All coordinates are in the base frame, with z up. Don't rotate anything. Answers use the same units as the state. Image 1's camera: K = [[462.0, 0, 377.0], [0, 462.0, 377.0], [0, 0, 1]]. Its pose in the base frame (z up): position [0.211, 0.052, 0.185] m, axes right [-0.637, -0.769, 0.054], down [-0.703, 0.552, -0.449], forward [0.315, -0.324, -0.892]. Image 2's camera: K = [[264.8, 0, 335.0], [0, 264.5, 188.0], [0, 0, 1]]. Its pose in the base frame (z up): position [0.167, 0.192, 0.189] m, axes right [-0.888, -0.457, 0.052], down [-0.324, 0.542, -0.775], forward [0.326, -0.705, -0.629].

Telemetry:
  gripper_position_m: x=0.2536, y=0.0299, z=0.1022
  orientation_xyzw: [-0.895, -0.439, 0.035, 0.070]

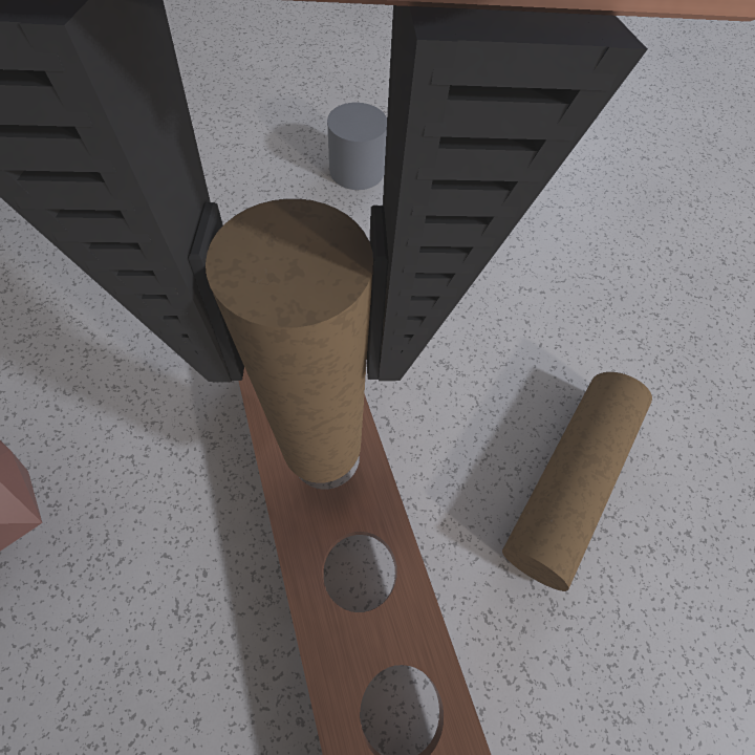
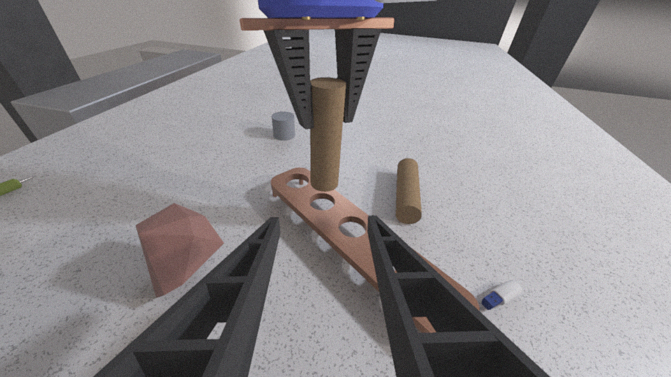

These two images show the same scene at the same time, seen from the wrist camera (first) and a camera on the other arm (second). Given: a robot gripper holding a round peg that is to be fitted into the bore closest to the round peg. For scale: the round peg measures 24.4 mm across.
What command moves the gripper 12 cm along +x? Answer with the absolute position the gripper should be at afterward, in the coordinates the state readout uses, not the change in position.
x=0.3736, y=0.0299, z=0.1022
